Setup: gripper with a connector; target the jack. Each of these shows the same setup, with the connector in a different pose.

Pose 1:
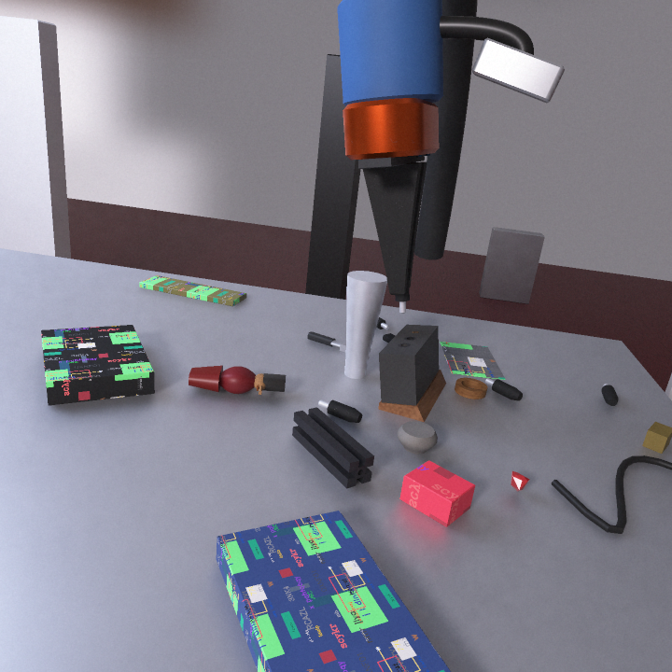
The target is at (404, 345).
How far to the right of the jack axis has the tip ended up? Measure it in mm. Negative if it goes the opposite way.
0
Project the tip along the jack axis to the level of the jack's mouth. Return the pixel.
(404, 345)

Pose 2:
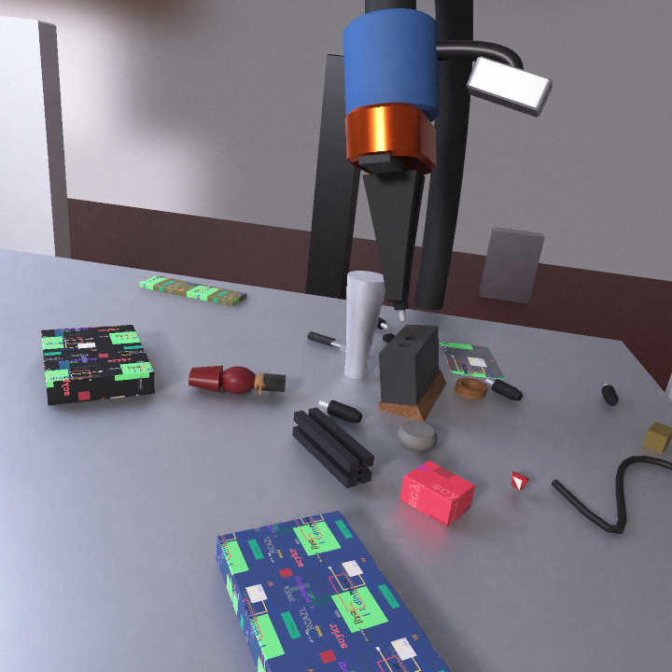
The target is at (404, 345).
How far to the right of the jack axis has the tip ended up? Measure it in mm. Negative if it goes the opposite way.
0
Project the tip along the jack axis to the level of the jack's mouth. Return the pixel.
(404, 344)

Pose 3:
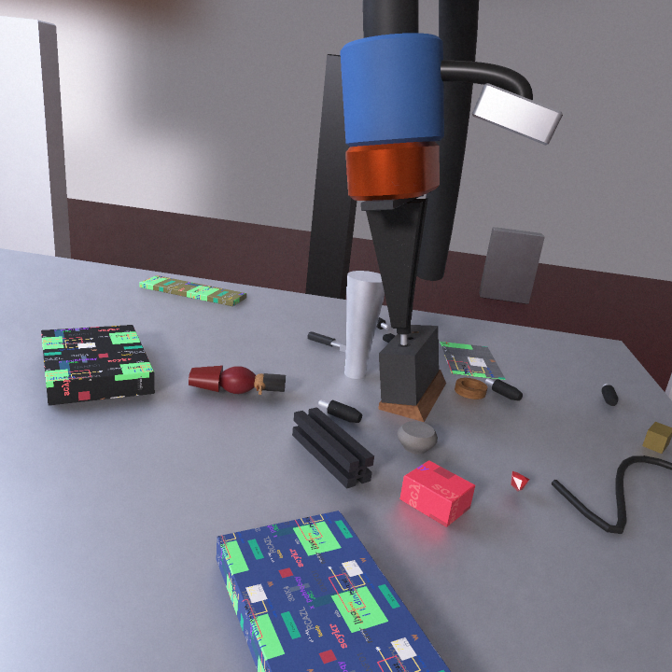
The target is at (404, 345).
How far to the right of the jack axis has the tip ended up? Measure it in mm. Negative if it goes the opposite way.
0
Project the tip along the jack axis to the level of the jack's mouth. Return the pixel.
(404, 345)

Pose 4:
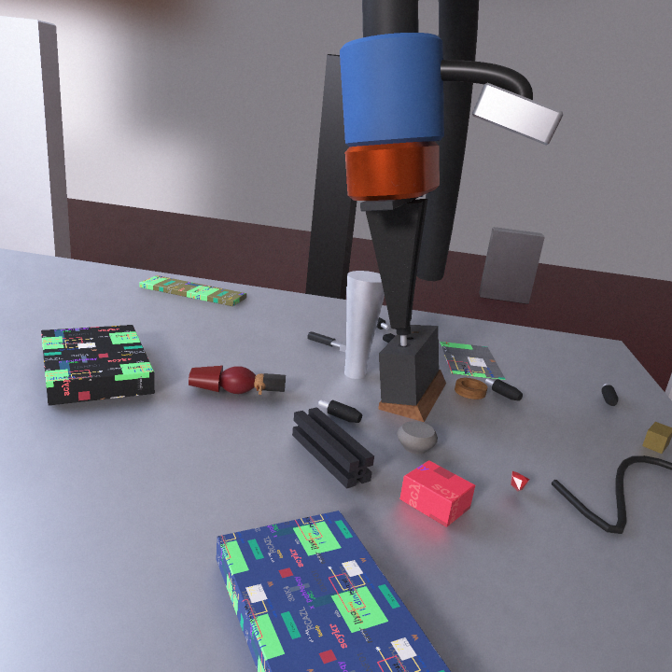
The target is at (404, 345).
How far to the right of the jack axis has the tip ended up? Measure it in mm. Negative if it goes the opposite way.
0
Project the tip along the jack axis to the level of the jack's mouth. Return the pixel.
(404, 345)

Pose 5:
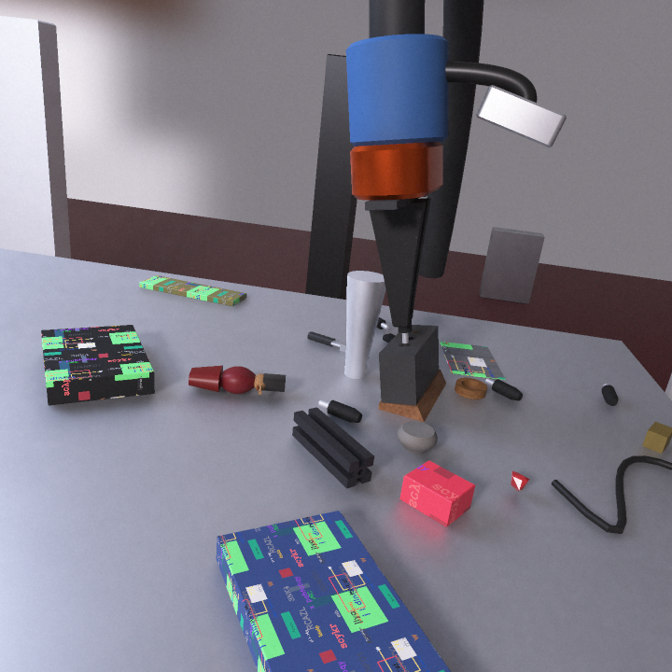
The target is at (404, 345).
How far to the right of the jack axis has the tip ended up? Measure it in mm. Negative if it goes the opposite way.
1
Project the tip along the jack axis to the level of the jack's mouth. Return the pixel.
(405, 343)

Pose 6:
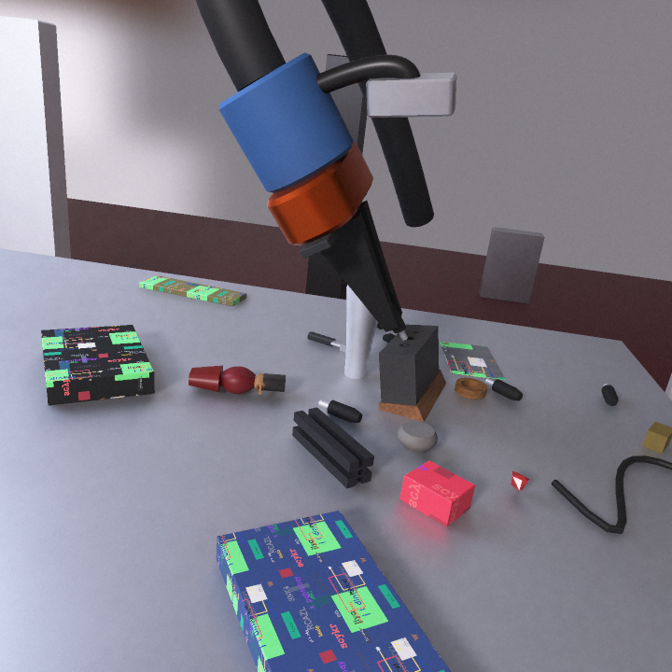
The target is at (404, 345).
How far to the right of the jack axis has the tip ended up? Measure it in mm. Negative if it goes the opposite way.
1
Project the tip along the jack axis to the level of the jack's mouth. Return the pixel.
(405, 343)

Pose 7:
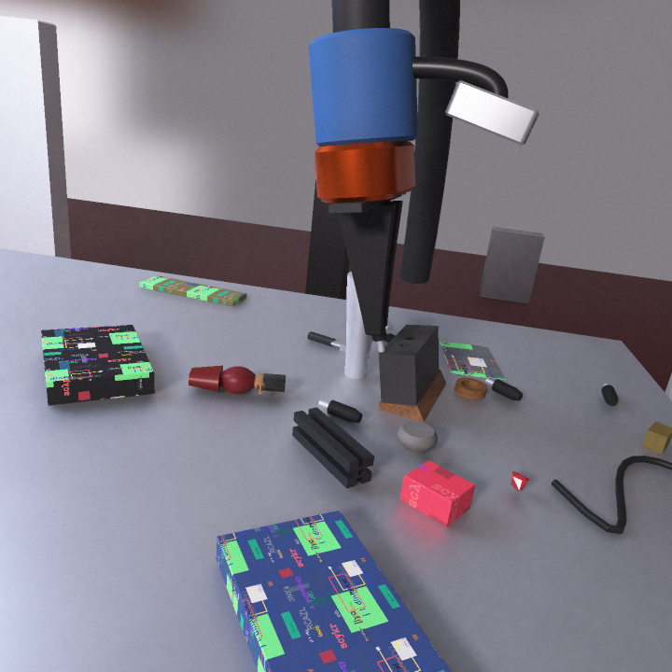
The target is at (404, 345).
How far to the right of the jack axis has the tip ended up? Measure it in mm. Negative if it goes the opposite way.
-18
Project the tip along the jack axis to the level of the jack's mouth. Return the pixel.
(382, 353)
